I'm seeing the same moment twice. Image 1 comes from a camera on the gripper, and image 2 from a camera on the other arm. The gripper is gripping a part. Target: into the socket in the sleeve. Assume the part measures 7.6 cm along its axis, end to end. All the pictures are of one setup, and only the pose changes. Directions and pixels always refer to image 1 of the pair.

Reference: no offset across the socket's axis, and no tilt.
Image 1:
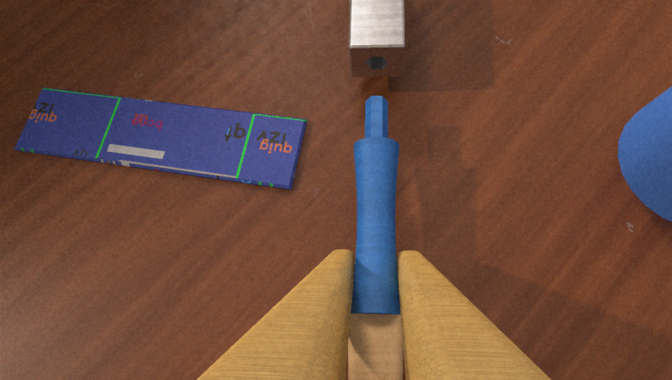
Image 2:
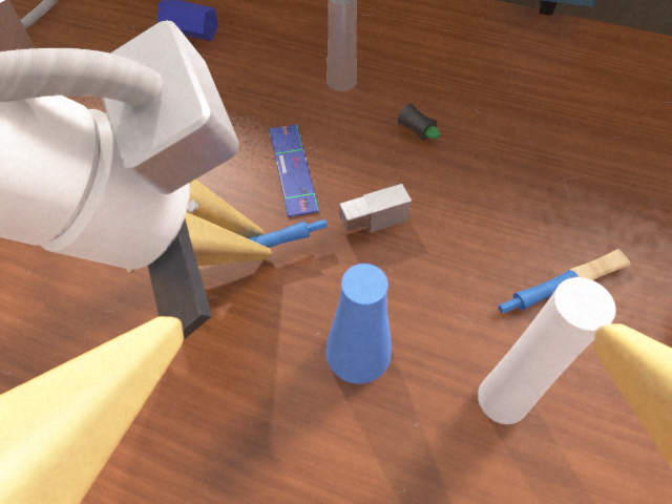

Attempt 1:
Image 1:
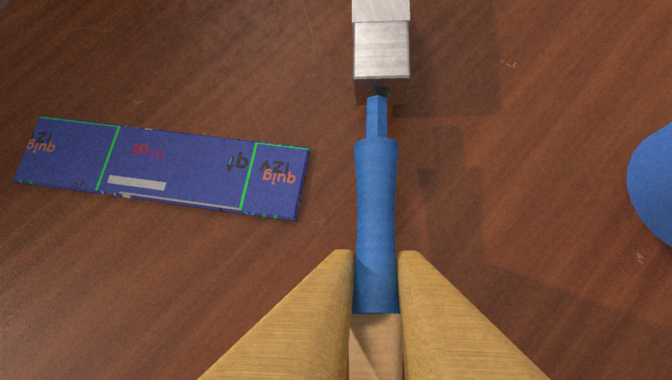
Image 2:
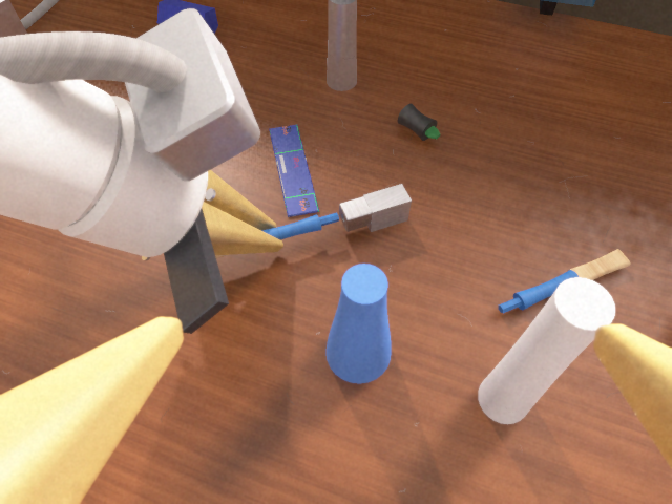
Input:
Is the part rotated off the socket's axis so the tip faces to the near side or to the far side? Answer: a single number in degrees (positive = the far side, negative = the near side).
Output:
1
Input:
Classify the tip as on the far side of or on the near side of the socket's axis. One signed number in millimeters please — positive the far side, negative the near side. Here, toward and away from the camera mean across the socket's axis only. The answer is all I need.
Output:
-0.8
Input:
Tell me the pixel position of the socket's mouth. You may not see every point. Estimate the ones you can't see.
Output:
(381, 92)

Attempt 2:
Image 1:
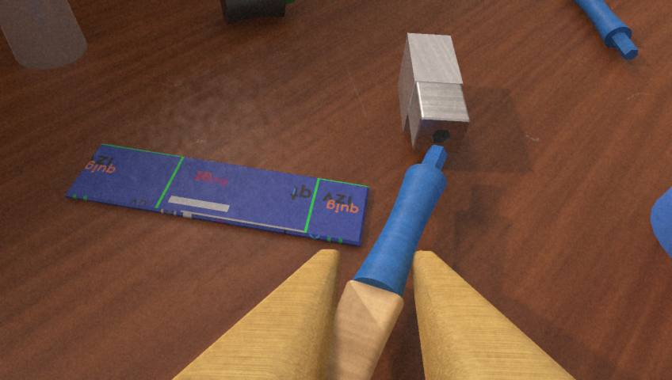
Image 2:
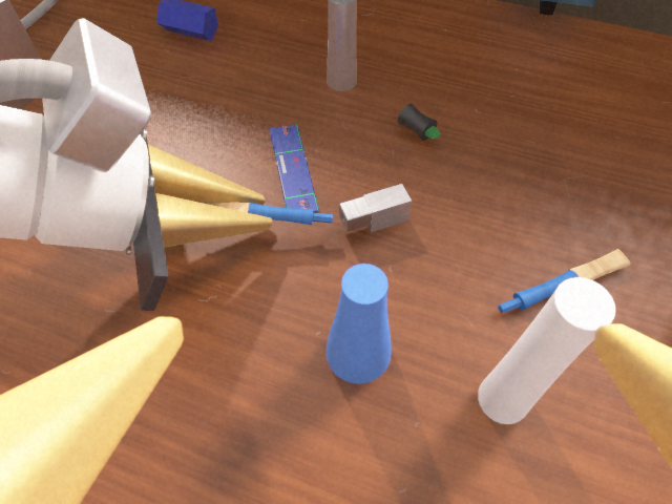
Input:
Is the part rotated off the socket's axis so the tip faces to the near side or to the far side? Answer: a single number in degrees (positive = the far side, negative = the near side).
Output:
14
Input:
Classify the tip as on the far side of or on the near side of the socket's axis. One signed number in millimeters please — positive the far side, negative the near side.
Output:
-0.5
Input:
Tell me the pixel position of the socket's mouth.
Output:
(440, 136)
